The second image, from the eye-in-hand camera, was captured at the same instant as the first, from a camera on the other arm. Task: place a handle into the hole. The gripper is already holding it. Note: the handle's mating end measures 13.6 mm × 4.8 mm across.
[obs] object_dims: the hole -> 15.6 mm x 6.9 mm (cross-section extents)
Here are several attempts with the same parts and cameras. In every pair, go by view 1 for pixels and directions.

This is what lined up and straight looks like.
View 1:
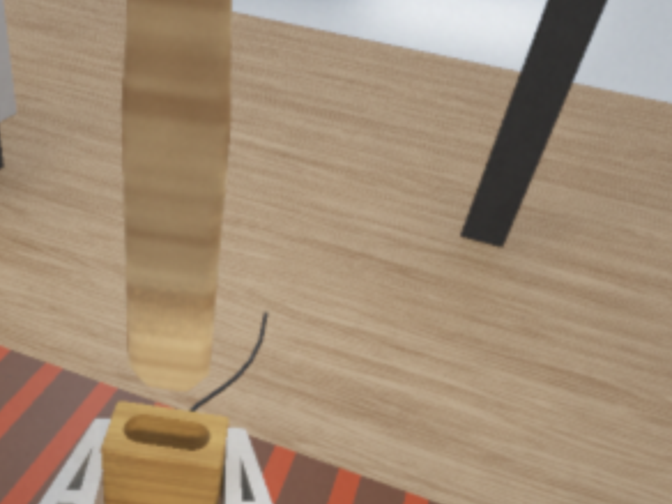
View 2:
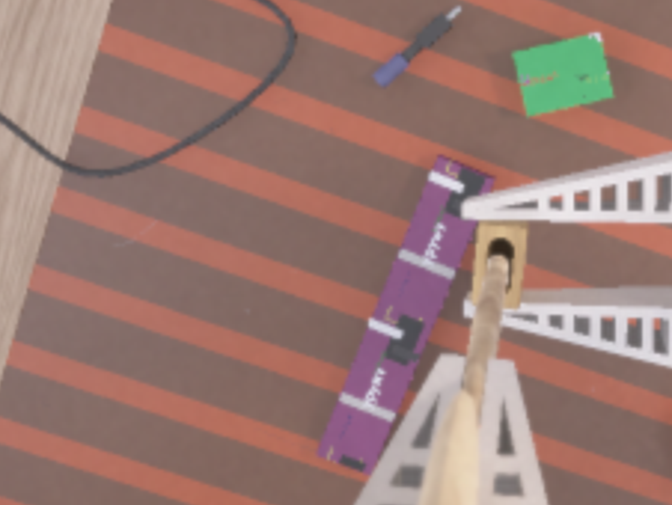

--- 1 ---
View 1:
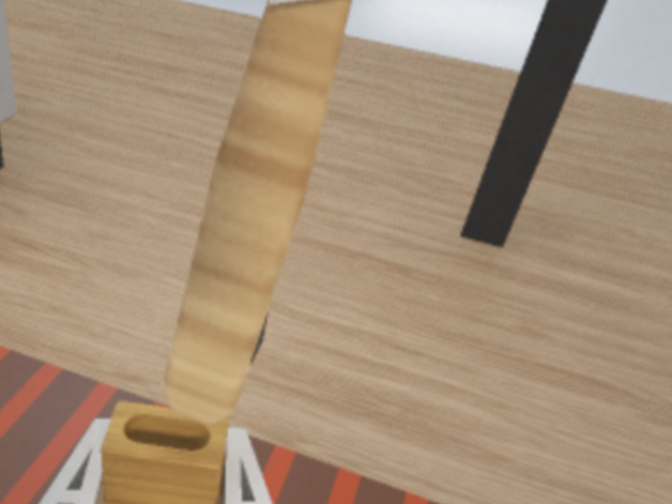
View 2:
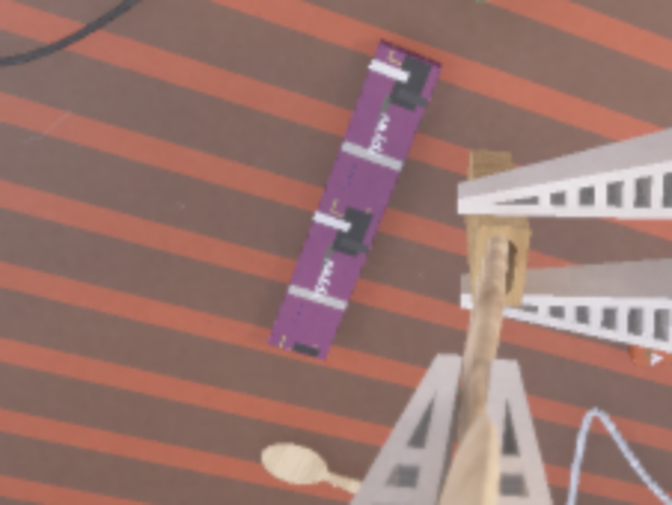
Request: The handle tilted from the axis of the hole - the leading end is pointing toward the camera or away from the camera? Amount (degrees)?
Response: 5° toward
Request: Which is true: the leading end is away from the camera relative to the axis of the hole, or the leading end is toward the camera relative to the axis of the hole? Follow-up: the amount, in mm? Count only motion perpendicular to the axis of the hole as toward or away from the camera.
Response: 1.8 mm away
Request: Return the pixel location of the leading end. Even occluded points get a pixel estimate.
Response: (193, 413)
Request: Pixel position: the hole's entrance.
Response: (166, 432)
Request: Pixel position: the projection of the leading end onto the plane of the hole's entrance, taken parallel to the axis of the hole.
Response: (193, 425)

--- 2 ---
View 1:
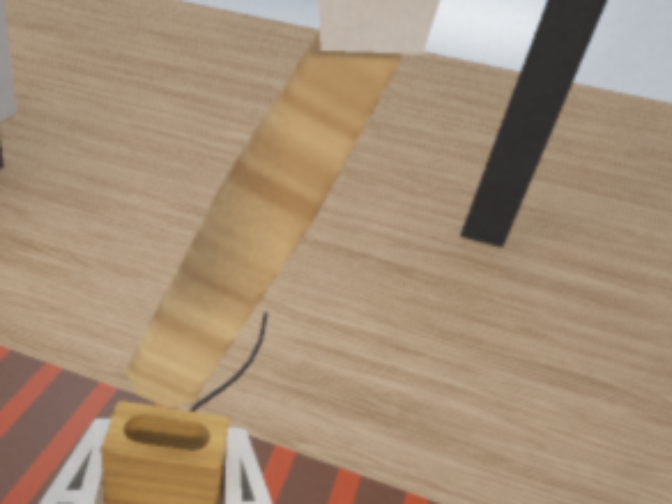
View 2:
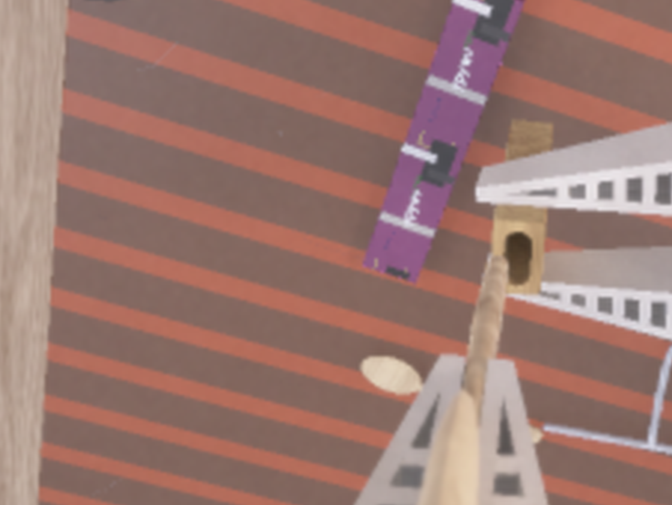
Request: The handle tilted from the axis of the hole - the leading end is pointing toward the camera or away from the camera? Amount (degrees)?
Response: 5° away
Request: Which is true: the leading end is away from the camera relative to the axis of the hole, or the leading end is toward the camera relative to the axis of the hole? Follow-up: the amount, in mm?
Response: 5.0 mm away
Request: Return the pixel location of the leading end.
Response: (153, 395)
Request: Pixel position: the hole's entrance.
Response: (166, 432)
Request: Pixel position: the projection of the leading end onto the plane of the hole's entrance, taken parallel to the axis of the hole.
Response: (153, 411)
